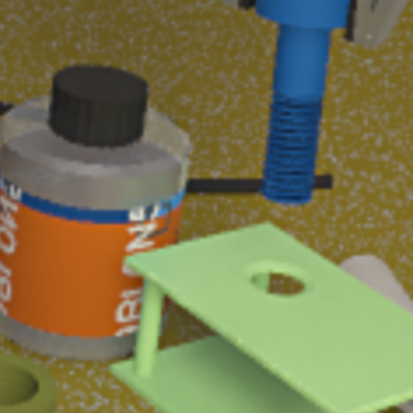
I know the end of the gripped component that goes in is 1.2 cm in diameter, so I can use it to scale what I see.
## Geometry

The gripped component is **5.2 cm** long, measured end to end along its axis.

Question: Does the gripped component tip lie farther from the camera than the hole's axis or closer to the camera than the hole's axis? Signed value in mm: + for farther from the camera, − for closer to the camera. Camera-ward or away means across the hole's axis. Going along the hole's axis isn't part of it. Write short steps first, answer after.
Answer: Leading end at (286, 196), hole at (278, 278)
Gap along the axis ≈ 25.8 mm
Pushed straight in, it lands at (270, 298)
Its miss has a component of 21.3 px closer to the camera
Scale that way ≈ 2.02 px/mm
Offset = 21.3 / 2.02 = 10.5 mm
Answer: -10.5
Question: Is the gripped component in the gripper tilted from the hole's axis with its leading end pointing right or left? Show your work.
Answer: Leading end at (286, 196)
30 mm back along its center line: (300, 67)
If it were straight, that would be at (305, 71)
The difference has a component of 5.8 px left
At about 4.6 px/mm, that's 5.8 / 4.6 = 1.3 mm
Its top leans asin(1.3 / 30) = 2° that way, so its leading end points right
Answer: Right
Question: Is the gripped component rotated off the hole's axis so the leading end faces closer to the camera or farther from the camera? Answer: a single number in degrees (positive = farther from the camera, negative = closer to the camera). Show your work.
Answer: If it were straight, the gripped component would be seen about 66° from end-on
It's seen about 71° from end-on
Its top leans 71 - 66 = 5° farther from the camera, so its leading end points closer to the camera
Answer: -5
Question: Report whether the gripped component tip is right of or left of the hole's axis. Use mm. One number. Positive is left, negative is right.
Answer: 1.2
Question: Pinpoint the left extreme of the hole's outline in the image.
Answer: (251, 273)
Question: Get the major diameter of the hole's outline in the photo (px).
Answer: 56
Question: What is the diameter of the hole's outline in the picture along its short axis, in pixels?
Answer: 26
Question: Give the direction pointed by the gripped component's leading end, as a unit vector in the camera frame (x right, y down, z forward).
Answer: [-0.09, 0.97, 0.22]
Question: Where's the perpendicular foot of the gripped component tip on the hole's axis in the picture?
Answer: (294, 178)
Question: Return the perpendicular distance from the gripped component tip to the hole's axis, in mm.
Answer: 10.6
